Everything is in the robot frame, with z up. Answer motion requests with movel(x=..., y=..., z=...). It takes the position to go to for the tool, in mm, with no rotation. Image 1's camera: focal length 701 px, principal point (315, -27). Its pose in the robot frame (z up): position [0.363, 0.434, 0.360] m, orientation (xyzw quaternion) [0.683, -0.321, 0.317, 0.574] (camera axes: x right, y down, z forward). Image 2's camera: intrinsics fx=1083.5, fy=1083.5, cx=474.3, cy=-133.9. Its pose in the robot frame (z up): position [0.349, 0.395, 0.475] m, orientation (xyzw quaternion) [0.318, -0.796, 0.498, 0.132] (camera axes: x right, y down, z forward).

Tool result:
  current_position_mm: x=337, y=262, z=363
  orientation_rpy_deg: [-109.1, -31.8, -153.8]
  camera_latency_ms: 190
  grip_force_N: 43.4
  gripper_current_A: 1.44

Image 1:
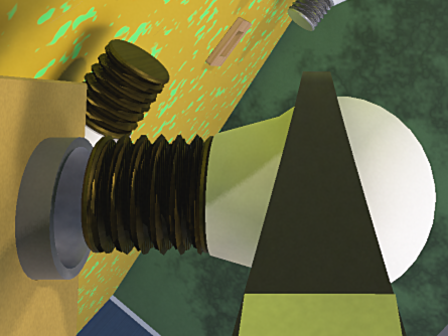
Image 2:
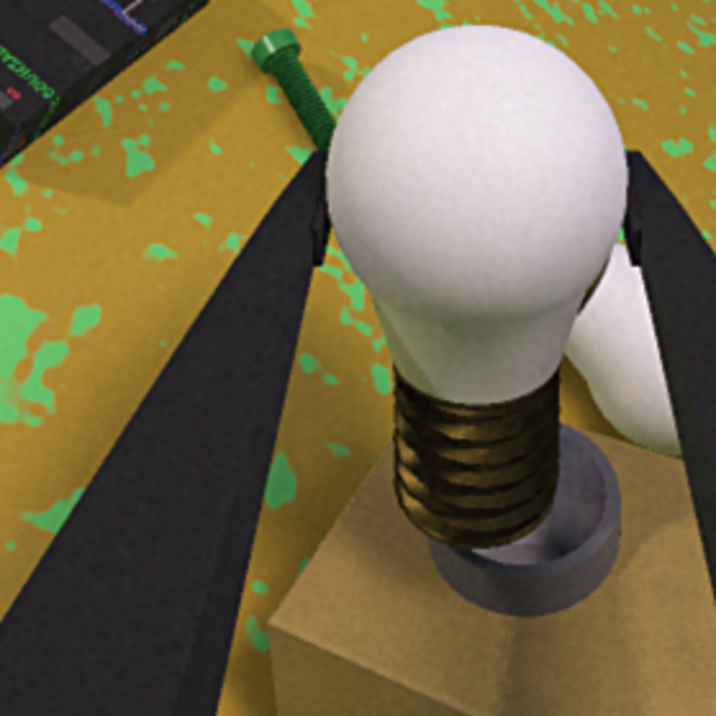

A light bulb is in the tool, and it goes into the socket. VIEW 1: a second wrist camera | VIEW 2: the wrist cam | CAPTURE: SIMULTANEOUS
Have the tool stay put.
movel(x=337, y=262, z=363)

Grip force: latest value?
43.4 N

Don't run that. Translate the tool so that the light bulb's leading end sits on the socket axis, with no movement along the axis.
movel(x=333, y=253, z=365)
